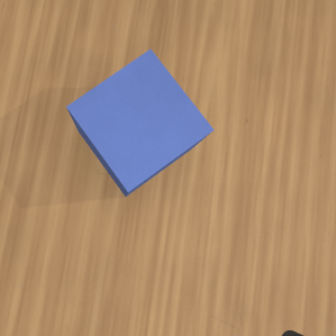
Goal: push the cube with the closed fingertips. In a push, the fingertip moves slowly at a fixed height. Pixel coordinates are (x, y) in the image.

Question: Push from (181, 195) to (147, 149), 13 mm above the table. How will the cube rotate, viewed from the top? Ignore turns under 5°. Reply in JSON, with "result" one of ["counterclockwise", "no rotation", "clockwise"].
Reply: {"result": "no rotation"}
